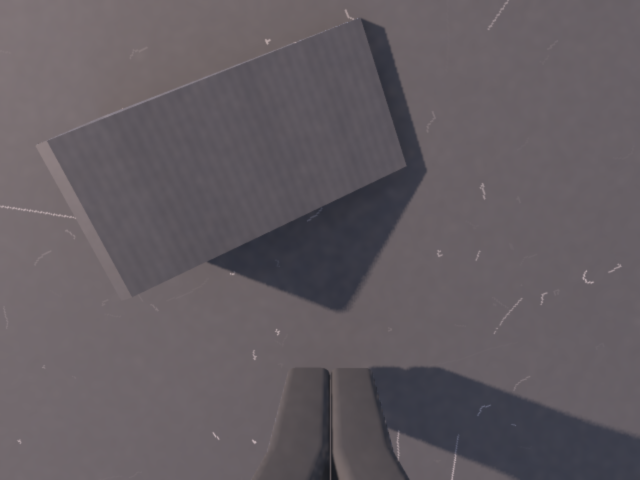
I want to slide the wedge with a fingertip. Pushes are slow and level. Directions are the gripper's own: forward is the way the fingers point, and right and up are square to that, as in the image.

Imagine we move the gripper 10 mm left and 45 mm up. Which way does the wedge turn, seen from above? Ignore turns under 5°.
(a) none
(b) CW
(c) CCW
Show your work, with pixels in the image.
The push goes from (330, 398) to (274, 193).
In the image, it goes mostly up.
The center of mass is at (211, 162). Projected to the push's height, it's at (208, 166).
The push's line passes right of the center of mass.
Pushing up, right of the center of mass, turns it counterclockwise.
Answer: c
